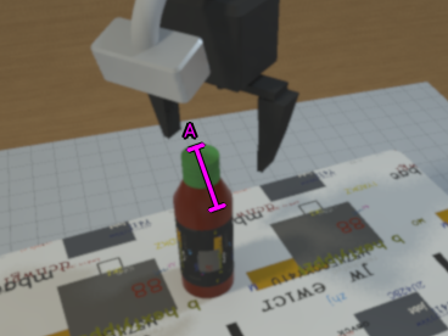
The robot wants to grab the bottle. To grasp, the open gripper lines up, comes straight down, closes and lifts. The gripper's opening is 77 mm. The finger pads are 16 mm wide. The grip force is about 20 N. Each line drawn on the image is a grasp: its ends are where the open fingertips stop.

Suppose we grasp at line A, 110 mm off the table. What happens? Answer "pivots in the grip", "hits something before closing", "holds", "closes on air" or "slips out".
holds
